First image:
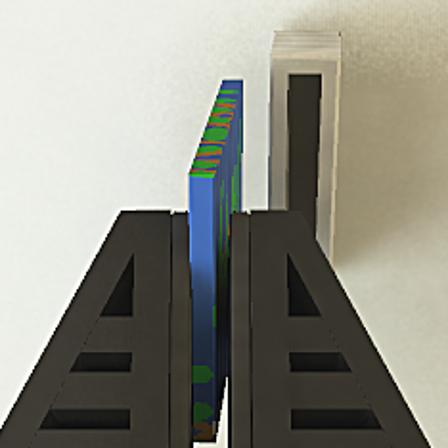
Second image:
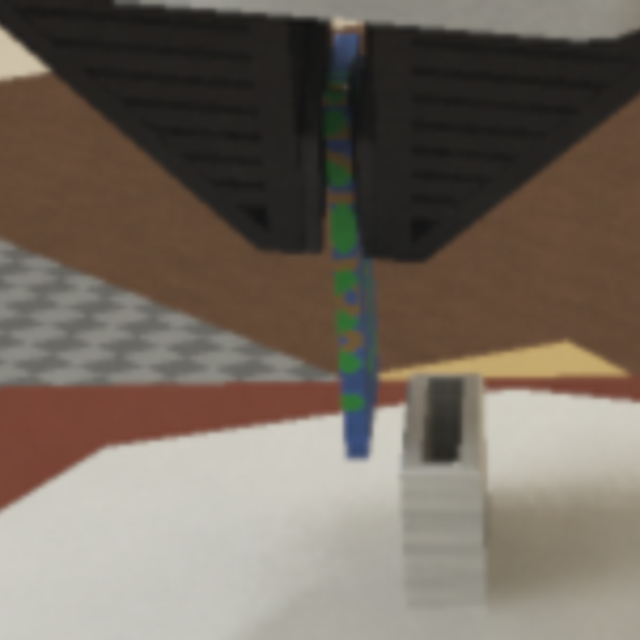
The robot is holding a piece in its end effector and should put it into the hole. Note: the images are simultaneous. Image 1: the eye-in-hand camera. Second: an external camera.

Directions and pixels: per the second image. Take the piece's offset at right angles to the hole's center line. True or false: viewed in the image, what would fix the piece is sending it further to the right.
True
